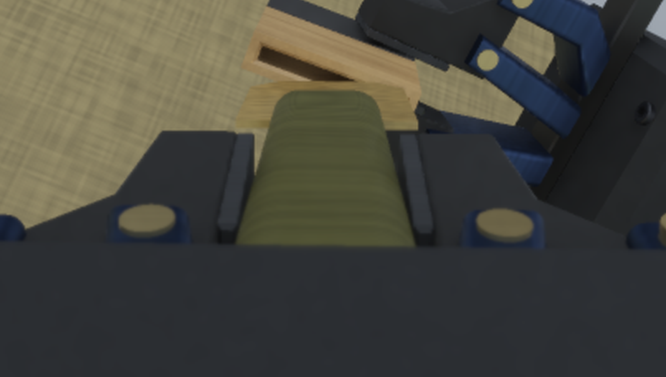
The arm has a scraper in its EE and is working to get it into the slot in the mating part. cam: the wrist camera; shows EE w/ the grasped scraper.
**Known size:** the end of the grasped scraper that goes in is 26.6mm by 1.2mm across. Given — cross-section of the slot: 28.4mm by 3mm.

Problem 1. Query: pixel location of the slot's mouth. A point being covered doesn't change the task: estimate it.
(331, 80)

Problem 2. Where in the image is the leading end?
(327, 83)

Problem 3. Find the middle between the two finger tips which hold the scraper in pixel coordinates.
(326, 185)

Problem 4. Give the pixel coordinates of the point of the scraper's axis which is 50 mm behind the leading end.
(326, 147)

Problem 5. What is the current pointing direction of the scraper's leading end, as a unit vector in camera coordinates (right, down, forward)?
[0.01, -0.08, 1.00]

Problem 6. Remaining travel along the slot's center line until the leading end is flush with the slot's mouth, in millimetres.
3.1 mm

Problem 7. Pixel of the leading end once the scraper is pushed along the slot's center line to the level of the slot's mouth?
(327, 78)

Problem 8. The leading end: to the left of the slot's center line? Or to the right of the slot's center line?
left

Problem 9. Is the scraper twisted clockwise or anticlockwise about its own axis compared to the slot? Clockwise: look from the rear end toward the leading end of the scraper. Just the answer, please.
anticlockwise

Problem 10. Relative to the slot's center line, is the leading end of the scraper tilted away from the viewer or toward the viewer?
away

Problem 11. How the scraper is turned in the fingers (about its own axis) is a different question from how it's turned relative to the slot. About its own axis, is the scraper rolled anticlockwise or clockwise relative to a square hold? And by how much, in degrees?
0°

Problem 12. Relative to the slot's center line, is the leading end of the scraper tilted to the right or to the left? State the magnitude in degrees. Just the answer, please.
left, 1°

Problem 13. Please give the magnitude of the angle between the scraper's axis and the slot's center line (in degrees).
7°
